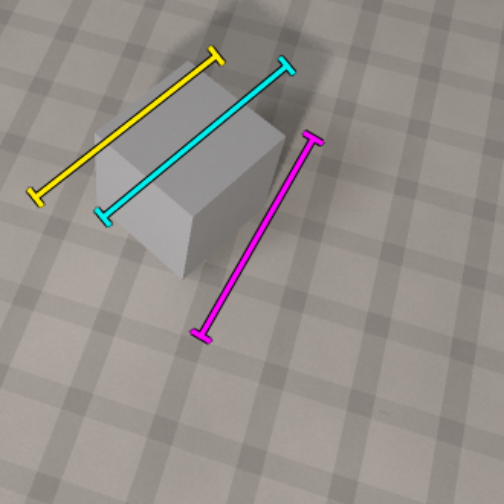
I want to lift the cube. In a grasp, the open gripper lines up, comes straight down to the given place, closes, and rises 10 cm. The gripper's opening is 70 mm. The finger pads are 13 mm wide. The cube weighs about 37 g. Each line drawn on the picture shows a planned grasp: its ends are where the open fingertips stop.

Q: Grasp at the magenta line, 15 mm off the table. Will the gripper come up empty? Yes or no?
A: Yes
